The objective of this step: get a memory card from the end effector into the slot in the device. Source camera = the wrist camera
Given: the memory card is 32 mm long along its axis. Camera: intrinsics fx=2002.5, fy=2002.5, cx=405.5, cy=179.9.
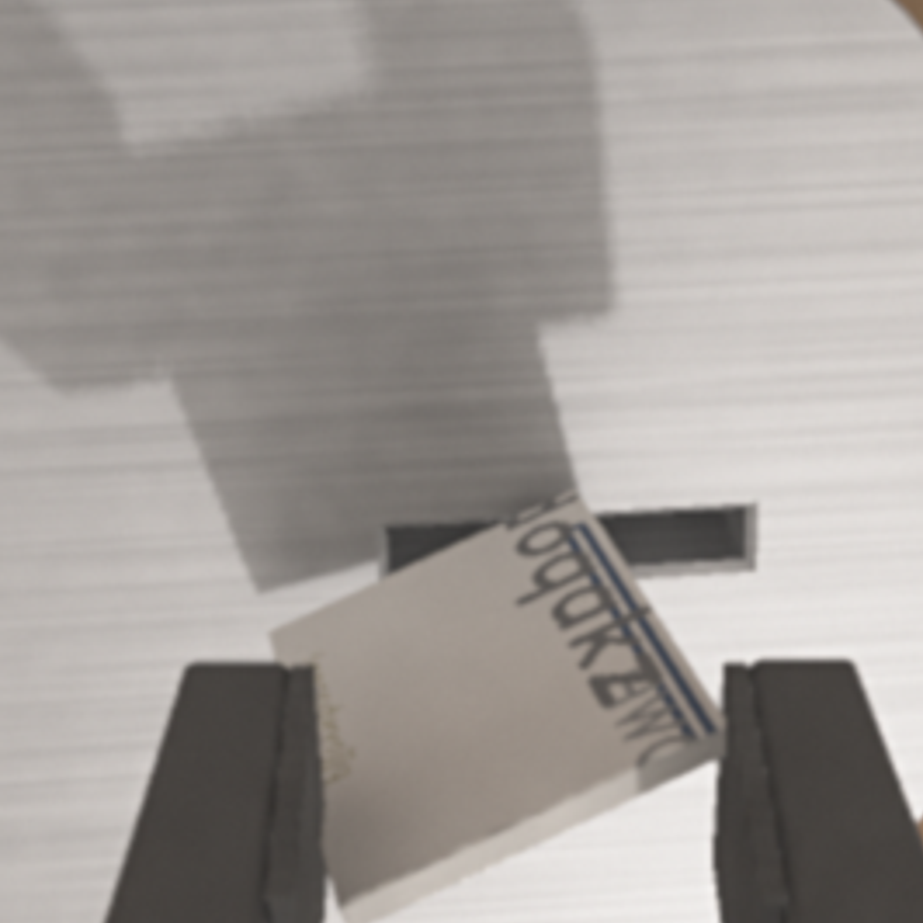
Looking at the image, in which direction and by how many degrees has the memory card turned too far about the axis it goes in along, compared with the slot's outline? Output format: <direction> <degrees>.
counterclockwise 20
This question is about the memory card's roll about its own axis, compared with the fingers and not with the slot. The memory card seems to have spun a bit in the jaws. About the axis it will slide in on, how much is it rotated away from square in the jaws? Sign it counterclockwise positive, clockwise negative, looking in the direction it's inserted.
20°
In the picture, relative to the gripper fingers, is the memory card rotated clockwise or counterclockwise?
It's rotated counterclockwise.
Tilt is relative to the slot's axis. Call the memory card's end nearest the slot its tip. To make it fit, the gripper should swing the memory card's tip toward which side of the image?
Right
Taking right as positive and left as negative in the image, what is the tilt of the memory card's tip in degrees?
-7°
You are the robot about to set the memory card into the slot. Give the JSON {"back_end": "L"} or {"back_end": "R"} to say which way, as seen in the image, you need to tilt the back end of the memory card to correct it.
{"back_end": "L"}
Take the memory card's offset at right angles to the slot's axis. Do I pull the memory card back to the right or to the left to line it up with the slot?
right
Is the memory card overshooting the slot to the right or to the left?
left
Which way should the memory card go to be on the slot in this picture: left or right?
right
